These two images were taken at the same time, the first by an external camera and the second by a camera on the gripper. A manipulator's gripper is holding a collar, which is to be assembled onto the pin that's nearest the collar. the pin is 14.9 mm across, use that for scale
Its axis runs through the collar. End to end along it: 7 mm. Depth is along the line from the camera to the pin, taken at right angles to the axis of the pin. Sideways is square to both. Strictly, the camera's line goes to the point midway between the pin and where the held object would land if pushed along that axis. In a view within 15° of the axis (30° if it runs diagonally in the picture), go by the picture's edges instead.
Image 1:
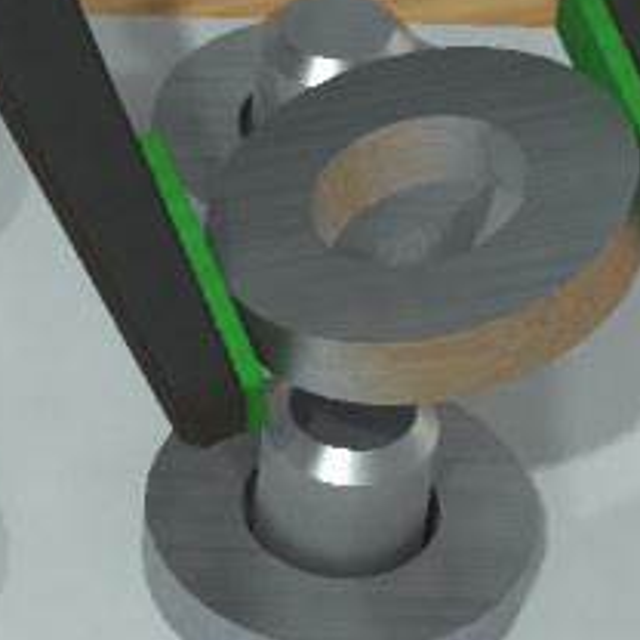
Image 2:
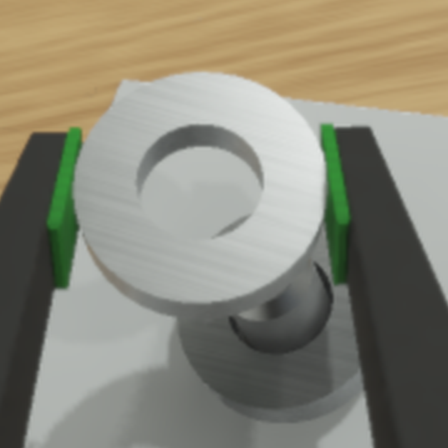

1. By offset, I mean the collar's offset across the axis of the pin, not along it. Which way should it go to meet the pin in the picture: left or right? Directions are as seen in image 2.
Right

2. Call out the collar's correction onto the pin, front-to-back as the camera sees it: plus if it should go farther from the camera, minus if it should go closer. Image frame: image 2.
-4 mm

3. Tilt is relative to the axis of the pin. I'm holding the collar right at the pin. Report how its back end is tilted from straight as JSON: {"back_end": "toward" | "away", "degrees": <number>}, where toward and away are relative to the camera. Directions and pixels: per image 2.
{"back_end": "toward", "degrees": 10.9}

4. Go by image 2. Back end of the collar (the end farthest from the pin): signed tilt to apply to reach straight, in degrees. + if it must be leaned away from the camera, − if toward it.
10.9°

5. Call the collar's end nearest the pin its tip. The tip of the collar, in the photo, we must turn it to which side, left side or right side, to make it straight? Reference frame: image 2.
right
